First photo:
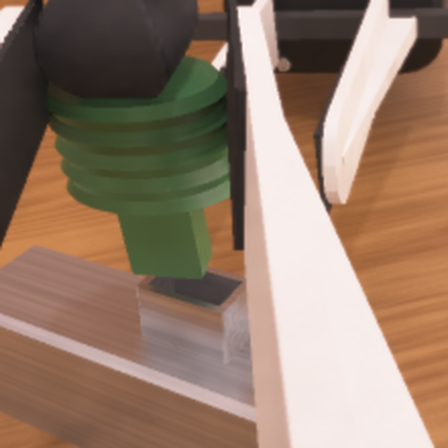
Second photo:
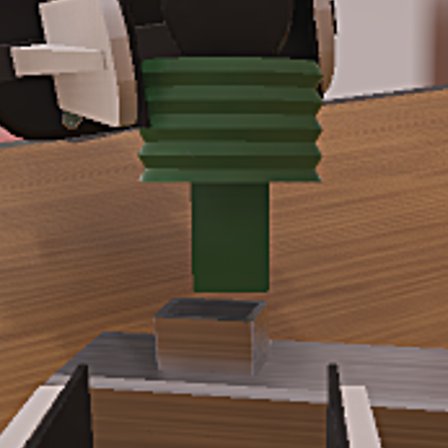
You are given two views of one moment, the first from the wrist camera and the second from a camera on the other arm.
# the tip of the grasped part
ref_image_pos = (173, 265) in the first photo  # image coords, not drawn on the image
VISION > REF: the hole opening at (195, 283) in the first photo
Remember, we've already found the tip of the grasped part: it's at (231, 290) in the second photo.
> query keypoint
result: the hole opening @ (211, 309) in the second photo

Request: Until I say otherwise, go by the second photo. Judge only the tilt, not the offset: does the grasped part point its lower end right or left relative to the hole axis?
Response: left
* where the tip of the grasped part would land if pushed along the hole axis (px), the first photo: (174, 281)
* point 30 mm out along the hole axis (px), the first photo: (182, 127)
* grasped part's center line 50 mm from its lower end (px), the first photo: (115, 14)
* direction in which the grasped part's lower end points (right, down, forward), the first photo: [0.16, 0.89, 0.41]
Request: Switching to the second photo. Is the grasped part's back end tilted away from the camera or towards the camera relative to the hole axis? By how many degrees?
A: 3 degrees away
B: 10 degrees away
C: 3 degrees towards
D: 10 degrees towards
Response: B
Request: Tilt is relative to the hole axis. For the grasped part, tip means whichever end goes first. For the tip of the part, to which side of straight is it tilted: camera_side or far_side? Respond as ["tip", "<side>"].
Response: ["tip", "camera_side"]
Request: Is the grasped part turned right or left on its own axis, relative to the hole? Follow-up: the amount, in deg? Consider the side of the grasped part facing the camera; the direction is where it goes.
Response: right, 15 degrees
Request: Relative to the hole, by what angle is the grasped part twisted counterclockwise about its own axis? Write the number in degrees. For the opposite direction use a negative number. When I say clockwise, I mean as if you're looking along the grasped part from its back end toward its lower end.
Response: 15
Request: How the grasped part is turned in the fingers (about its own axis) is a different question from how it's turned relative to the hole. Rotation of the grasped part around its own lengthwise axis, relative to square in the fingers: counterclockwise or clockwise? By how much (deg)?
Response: clockwise, 16 degrees
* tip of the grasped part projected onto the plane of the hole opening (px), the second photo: (232, 307)
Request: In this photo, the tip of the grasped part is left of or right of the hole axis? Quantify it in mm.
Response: right, 3.8 mm
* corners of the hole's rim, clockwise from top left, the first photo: (147, 284), (172, 261), (243, 281), (219, 306)
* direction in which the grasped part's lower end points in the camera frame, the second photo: [0.00, 0.97, 0.23]
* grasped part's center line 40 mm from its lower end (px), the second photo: (229, 52)
